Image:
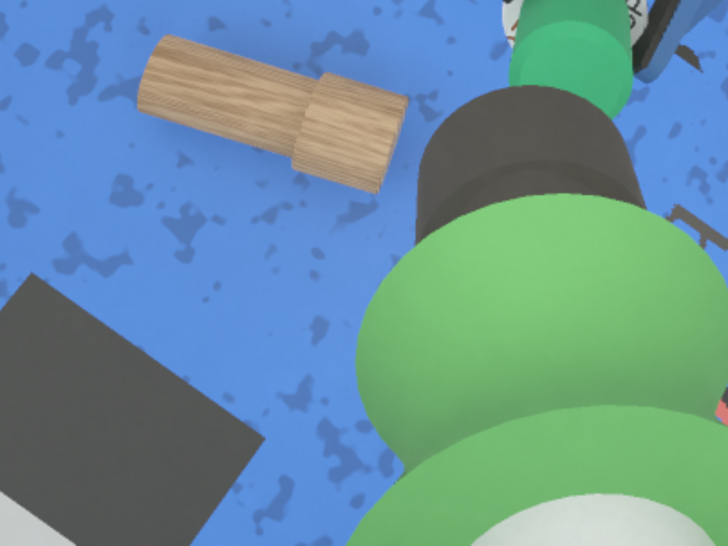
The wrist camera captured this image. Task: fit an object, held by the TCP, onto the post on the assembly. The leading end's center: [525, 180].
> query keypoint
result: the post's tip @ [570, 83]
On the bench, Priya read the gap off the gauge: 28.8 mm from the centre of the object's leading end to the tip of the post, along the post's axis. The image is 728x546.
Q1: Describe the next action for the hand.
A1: Tilt the object's tail end 8 degrees to the left, pivoting on its leading end. Move the object 5 mm to the right and 1 mm toward the viewer. Then guide it straight on.

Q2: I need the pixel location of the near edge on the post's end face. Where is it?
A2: [575, 37]

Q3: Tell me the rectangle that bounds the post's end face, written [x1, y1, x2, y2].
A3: [519, 37, 621, 128]

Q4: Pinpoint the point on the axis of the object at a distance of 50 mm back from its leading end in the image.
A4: [563, 457]

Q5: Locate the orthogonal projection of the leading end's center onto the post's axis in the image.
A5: [563, 177]

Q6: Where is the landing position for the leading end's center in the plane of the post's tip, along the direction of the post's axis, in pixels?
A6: [537, 86]
